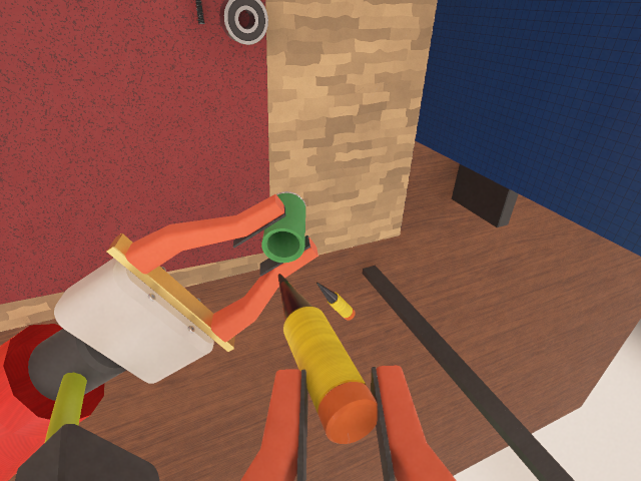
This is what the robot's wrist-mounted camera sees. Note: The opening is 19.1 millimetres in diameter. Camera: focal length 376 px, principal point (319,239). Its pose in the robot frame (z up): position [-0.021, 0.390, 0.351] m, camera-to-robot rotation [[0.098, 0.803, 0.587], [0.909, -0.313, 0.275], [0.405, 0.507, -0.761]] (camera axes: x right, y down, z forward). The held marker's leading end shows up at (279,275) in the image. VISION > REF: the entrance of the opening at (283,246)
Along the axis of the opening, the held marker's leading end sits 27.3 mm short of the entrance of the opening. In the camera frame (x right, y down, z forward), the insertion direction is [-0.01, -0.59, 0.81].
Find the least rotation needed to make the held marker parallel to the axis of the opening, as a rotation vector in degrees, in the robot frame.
[20, 7, 3]
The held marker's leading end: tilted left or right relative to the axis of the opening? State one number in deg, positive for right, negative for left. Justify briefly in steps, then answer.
Leading end at (279,275)
50 mm back along its center line: (310,336)
If it were straight, that would be at (270,356)
The difference has a component of 37.2 px right
At about 2.45 px/mm, that's 37.2 / 2.45 = 15.2 mm
Its tail end leans asin(15.2 / 50) = 18° that way, so its leading end points left
Answer: -18
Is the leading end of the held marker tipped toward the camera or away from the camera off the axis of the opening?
away
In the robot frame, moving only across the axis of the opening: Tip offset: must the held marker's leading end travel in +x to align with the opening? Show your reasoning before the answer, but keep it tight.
Move right ≈ 0.3 mm, along [0.24, 0.89, 0.38]
Move away from the camera ≈ 1.9 mm, along [0.97, -0.22, -0.10]
x: 0.3 × 0.24 + 1.9 × 0.97 = 1.9 mm
Answer: yes
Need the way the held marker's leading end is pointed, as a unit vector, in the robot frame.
[0.12, 0.05, -0.99]
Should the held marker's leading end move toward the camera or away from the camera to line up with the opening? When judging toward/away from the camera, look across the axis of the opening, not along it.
away
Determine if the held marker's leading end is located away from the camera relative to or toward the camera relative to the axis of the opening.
toward
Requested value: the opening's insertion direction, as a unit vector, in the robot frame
[0.00, 0.40, -0.92]
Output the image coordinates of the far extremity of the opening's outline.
(281,258)
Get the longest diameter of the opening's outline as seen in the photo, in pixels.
33
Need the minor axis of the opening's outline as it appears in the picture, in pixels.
26
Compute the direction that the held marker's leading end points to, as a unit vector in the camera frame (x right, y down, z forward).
[-0.34, -0.42, 0.84]
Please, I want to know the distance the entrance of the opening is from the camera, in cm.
21.9 cm
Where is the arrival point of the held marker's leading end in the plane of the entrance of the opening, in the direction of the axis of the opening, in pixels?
(283,243)
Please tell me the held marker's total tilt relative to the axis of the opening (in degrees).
21
